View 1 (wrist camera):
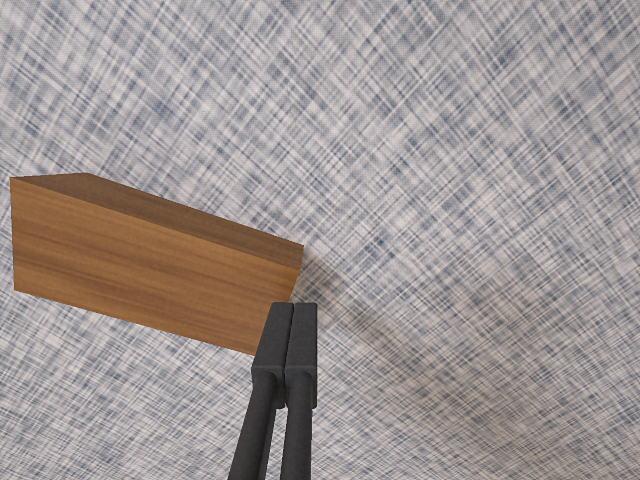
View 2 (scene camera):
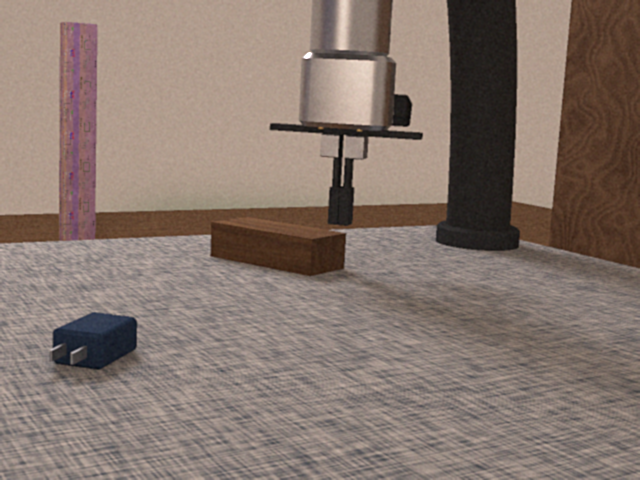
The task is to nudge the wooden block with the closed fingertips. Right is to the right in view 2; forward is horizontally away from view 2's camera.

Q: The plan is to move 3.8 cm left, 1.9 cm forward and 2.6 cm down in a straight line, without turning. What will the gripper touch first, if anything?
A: The wooden block
